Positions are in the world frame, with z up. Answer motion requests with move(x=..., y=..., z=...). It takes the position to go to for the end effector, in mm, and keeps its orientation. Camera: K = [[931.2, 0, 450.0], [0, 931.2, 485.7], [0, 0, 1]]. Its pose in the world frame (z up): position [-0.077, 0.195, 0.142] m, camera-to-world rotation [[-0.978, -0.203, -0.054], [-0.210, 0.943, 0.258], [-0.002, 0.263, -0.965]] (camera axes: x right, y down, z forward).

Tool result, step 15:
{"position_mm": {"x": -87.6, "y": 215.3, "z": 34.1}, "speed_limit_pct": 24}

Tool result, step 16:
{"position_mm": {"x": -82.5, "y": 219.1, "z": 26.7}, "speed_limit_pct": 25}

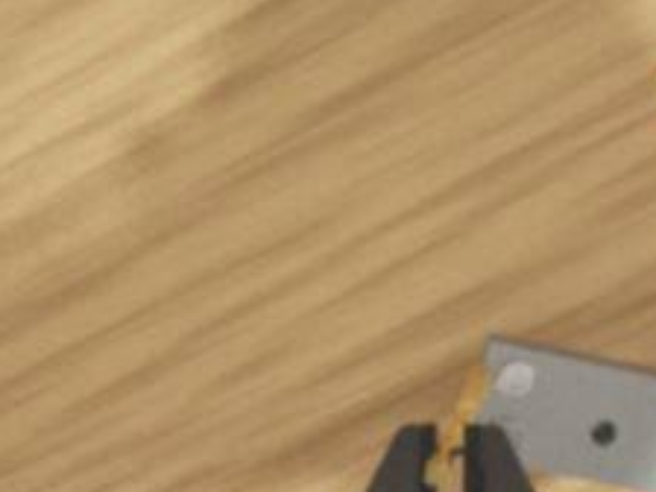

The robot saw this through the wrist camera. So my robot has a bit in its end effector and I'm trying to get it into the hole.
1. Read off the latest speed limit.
25%
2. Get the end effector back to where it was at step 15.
move(x=-87.6, y=215.3, z=34.1)
